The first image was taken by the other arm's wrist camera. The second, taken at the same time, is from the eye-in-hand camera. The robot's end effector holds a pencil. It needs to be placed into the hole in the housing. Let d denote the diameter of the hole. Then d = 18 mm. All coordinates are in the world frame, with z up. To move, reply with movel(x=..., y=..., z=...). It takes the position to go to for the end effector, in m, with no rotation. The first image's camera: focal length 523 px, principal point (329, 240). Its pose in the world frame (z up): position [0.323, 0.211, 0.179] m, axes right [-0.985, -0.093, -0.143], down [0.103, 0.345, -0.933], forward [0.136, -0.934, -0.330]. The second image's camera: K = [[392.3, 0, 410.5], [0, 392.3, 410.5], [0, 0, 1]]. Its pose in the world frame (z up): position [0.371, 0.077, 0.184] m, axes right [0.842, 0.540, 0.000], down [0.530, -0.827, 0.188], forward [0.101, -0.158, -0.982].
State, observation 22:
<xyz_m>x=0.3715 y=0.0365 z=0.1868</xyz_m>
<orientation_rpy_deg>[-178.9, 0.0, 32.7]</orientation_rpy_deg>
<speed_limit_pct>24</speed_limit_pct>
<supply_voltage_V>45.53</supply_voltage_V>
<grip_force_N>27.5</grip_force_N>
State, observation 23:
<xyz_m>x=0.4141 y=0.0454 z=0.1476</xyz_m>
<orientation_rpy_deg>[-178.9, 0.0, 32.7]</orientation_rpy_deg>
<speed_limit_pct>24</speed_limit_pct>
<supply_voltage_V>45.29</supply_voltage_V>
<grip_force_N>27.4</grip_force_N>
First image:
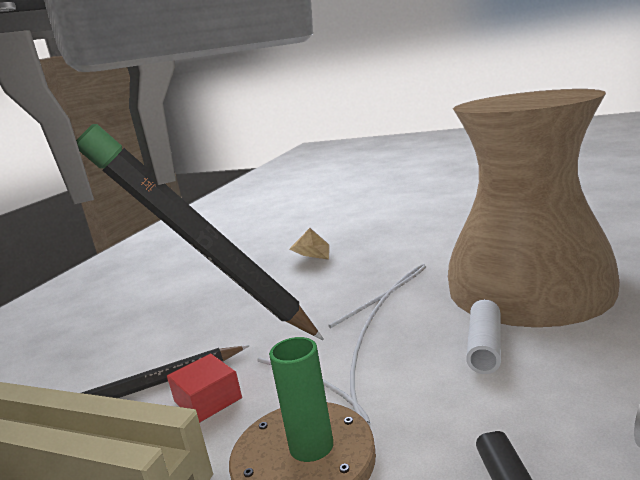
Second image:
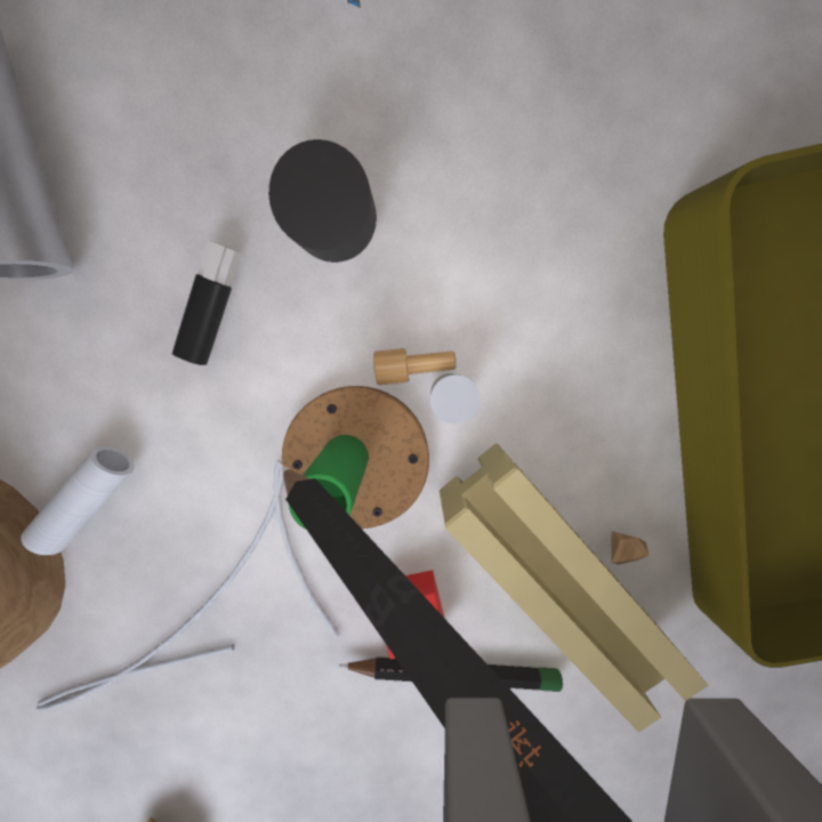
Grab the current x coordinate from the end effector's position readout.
0.4141
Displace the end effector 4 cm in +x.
movel(x=0.4541, y=0.0454, z=0.1476)
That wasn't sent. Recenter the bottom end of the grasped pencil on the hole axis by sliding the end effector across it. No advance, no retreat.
movel(x=0.4297, y=0.0367, z=0.1476)
